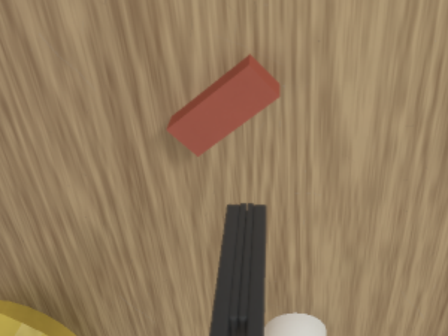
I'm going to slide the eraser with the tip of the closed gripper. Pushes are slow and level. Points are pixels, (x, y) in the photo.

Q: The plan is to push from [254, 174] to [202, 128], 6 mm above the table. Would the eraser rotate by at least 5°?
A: Yes.
